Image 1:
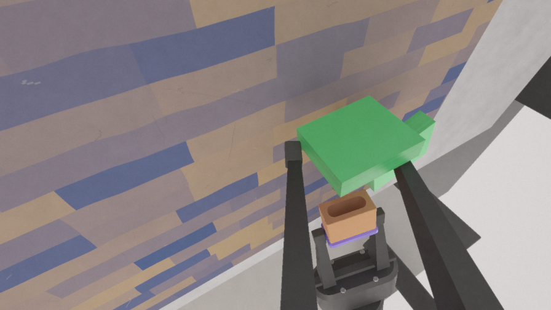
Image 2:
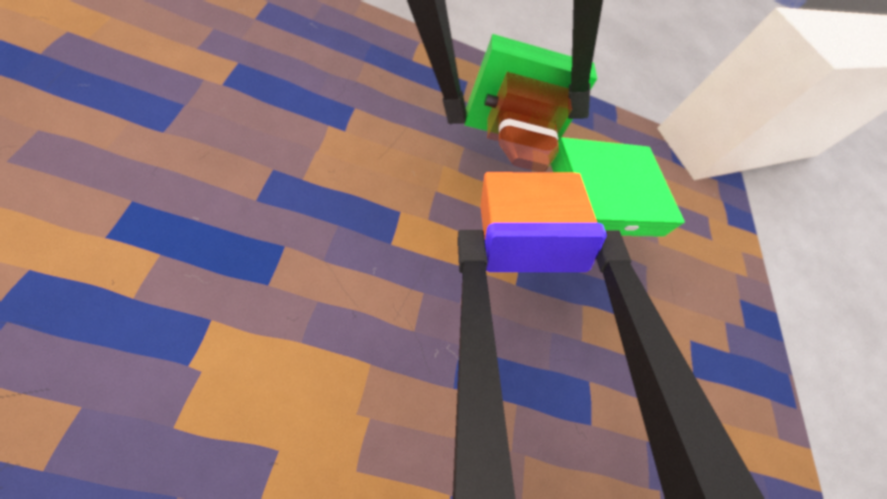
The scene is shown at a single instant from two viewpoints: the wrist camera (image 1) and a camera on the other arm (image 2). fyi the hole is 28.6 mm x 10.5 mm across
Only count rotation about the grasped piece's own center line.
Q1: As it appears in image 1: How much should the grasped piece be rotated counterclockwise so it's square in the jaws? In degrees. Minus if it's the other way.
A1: -25.8

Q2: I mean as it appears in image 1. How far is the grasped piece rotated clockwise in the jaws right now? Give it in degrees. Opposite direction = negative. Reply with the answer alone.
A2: -25.8
